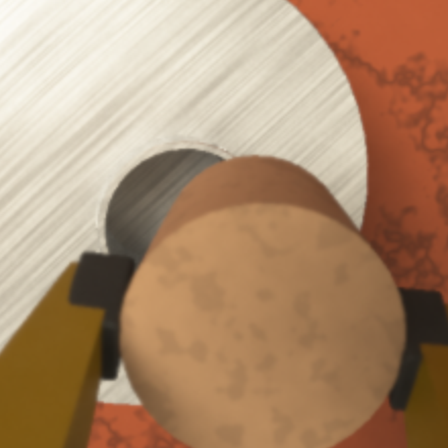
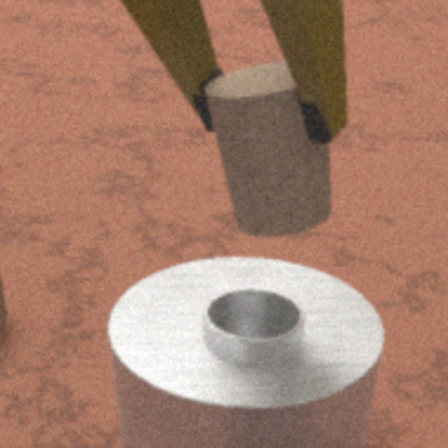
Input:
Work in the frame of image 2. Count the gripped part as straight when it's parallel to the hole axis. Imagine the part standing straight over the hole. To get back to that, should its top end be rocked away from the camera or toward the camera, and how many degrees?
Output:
Toward the camera, 3 degrees.
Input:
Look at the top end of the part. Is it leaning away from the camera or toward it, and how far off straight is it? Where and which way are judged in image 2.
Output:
Away from the camera, 3 degrees
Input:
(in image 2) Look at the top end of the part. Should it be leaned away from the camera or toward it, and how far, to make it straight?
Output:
Toward the camera, 3 degrees
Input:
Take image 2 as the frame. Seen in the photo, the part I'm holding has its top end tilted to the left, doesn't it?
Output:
Yes
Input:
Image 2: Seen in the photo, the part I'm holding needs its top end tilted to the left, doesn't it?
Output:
No
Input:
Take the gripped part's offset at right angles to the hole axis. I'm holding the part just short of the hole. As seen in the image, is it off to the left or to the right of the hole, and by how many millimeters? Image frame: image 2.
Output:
To the right, 8 mm
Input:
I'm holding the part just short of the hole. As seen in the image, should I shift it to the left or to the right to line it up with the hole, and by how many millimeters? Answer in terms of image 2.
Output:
To the left, 8 mm
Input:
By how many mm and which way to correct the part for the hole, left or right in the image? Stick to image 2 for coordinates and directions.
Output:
8 mm left
